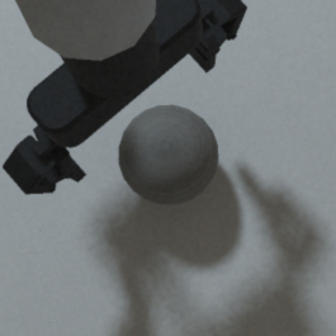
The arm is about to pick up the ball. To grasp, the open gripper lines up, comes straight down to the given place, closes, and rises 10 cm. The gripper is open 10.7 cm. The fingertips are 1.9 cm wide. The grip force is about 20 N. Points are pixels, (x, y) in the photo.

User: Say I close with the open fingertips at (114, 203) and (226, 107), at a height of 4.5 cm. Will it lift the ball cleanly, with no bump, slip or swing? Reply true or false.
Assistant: true
